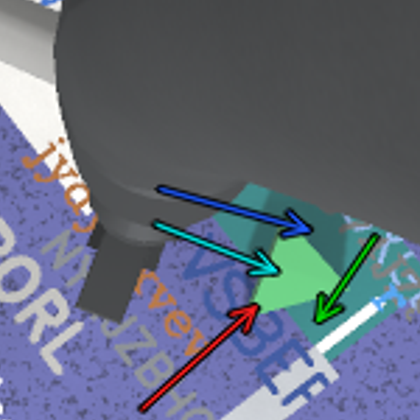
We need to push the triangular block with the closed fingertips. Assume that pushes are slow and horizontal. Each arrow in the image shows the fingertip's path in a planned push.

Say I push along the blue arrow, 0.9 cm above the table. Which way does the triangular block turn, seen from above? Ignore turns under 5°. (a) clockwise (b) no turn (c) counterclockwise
a
